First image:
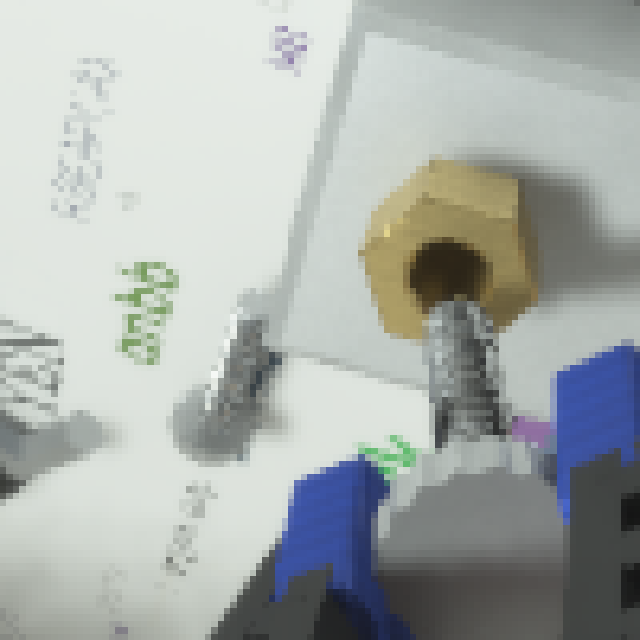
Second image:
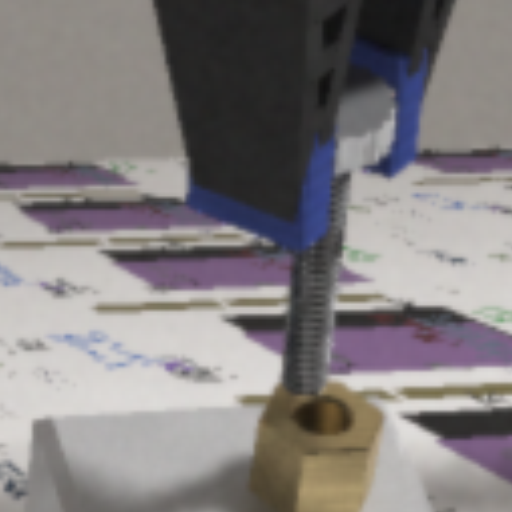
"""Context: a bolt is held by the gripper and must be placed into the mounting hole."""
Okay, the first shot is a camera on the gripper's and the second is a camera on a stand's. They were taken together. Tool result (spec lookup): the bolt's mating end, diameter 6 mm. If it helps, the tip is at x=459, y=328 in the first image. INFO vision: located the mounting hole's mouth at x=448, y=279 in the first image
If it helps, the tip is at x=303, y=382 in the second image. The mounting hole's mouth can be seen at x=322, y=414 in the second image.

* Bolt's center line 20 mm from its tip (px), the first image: x=470, y=415
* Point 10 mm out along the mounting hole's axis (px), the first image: x=440, y=326
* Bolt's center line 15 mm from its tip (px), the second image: x=313, y=292
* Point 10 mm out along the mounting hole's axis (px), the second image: x=333, y=350
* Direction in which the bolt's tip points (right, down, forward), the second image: [-0.10, 0.70, 0.71]
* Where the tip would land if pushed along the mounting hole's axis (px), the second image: x=300, y=400
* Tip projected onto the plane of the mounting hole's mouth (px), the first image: x=461, y=315
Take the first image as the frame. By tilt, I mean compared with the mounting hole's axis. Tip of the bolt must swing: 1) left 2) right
2
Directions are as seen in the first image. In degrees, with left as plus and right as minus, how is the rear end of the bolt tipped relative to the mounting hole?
-5°
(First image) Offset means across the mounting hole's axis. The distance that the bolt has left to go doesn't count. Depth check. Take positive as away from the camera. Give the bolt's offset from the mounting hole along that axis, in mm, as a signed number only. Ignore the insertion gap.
+3
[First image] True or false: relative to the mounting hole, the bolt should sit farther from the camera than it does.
False
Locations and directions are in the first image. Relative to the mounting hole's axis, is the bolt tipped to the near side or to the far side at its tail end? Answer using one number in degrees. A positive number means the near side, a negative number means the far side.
6
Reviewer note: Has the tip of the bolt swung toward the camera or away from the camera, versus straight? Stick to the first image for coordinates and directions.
The tip has swung 6° away from the camera.
